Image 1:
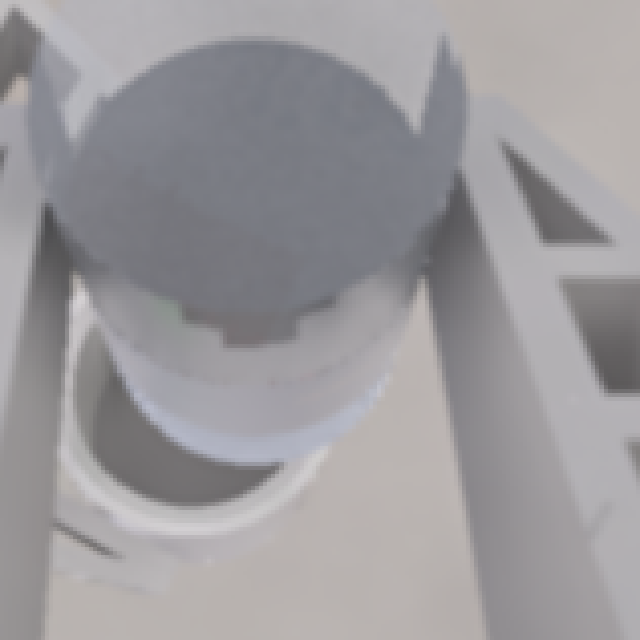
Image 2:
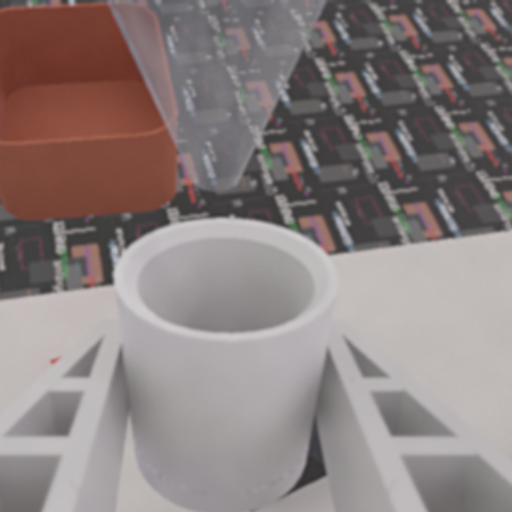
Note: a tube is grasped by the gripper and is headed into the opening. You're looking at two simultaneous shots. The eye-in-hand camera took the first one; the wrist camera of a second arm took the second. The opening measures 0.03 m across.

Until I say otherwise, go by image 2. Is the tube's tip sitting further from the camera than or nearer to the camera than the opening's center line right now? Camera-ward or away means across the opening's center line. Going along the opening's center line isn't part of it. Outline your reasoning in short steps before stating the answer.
Tip at (215, 180), opening at (225, 270)
Gap along the axis ≈ 12.2 mm
Pushed straight in, it lands at (214, 247)
Its miss has a component of 23.6 px further from the camera
Scale that way ≈ 3.03 px/mm
Offset = 23.6 / 3.03 = 7.8 mm
=> Further
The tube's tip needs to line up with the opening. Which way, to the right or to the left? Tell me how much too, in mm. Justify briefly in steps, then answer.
Tip at (215, 180), opening at (225, 270)
Gap along the axis ≈ 12.2 mm
Pushed straight in, it lands at (214, 247)
Its miss has a component of 12.0 px to the left
Scale that way ≈ 5.82 px/mm
Offset = 12.0 / 5.82 = 2.1 mm
=> Right, 2.1 mm
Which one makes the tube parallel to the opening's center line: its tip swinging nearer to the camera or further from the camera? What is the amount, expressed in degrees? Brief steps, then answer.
Tip at (215, 180)
20 mm back along its center line: (216, 44)
If it were straight, that would be at (217, 42)
The difference has a component of 1.7 px nearer to the camera
At about 1.77 px/mm, that's 1.7 / 1.77 = 1.0 mm
Its rear end leans asin(1.0 / 20) = 3° that way, so its tip points further from the camera
=> Nearer, 3°
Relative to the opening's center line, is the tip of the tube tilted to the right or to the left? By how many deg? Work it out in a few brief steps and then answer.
Tip at (215, 180)
20 mm back along its center line: (216, 44)
If it were straight, that would be at (217, 42)
The difference has a component of 1.3 px to the left
At about 7.19 px/mm, that's 1.3 / 7.19 = 0.2 mm
Its rear end leans asin(0.2 / 20) = 1° that way, so its tip points to the right
=> Right, 1°
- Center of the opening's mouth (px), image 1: (191, 384)
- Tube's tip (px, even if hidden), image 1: (257, 380)
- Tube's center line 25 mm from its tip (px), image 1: (254, 322)
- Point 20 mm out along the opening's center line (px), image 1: (188, 348)
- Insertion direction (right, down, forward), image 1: [0.02, 0.28, 0.96]
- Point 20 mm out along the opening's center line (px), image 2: (229, 150)
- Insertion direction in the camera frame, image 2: [0.00, 0.74, 0.67]
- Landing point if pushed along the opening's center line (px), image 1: (254, 400)
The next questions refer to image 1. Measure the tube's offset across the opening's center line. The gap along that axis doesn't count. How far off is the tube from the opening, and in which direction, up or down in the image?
2.1 mm down
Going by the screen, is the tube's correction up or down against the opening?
The correction is up on the screen.
